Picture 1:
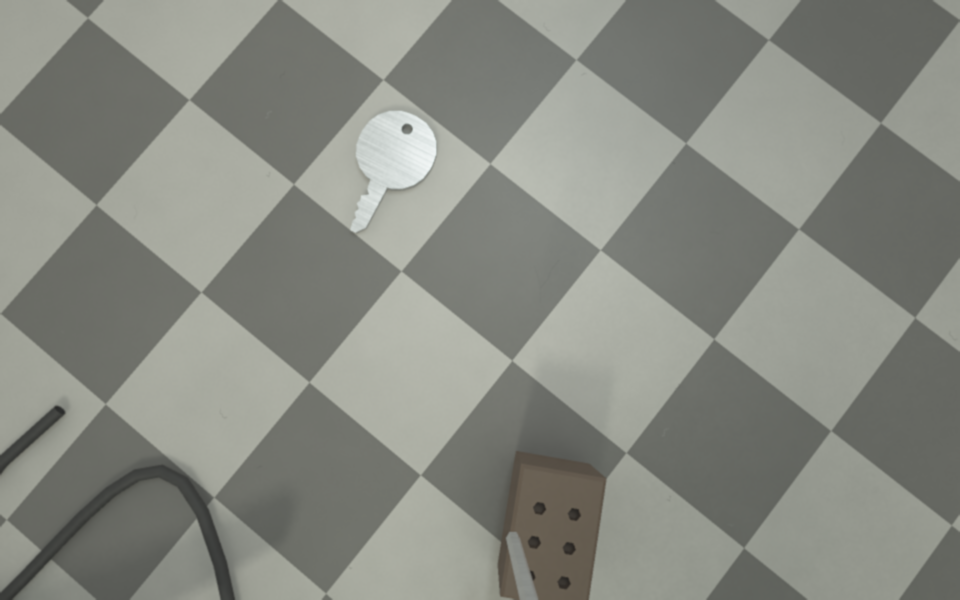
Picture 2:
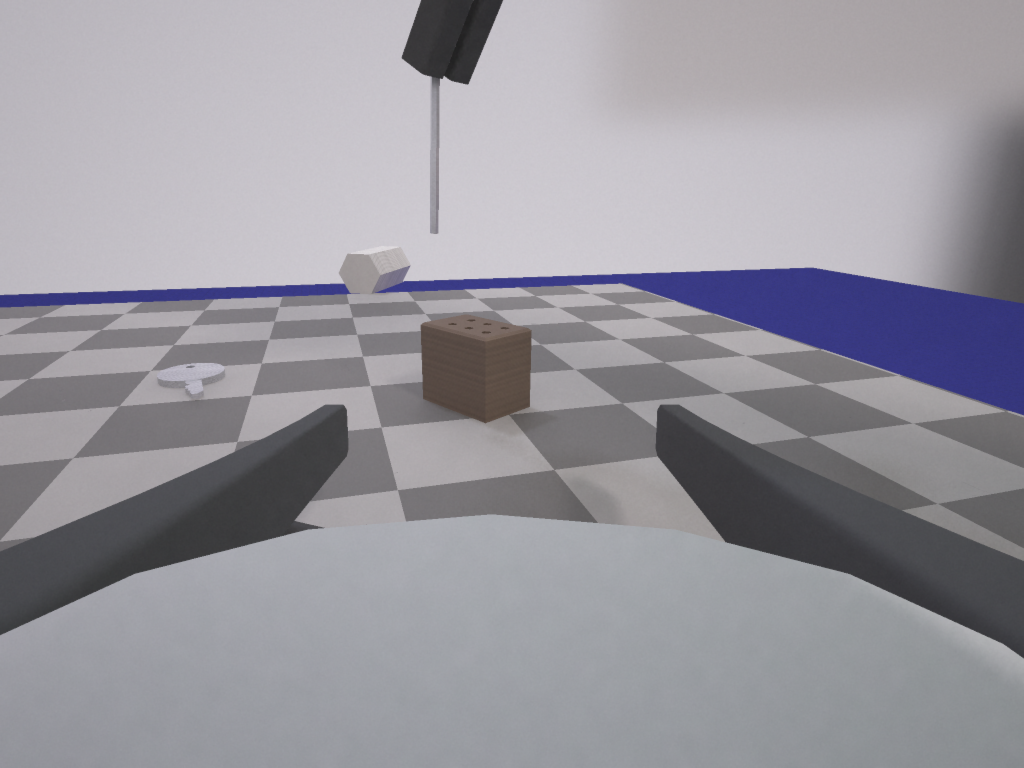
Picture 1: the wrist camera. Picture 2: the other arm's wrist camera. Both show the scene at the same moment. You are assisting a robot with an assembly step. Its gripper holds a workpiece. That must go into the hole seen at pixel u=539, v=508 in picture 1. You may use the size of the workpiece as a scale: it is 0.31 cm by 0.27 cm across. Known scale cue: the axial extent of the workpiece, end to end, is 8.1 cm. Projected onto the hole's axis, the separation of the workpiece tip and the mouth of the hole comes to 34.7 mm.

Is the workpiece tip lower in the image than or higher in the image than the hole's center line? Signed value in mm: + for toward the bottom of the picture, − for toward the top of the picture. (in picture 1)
0
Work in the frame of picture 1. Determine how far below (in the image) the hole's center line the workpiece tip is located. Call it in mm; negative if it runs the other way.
0
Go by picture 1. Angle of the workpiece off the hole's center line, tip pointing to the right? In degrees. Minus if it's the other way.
-1
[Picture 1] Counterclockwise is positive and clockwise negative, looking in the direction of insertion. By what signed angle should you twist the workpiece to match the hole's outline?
-9°
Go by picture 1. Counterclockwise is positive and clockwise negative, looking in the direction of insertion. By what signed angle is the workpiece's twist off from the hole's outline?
+9°
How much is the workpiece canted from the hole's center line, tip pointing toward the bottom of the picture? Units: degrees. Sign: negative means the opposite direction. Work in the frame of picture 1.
-1
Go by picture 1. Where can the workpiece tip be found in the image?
[512, 537]
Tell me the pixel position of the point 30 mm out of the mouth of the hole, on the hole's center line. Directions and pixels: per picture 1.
[550, 534]
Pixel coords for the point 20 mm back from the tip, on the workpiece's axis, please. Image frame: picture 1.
[519, 564]
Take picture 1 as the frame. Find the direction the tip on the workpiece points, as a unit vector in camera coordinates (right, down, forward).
[-0.02, 0.09, 1.00]
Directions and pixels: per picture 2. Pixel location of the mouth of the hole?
[452, 324]
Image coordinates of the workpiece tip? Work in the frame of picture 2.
[434, 233]
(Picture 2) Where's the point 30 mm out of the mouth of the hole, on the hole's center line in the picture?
[451, 245]
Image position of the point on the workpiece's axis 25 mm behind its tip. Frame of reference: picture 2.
[434, 159]
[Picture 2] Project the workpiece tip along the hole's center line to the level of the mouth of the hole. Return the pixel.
[436, 328]
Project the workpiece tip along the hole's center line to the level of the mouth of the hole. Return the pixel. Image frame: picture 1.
[507, 507]
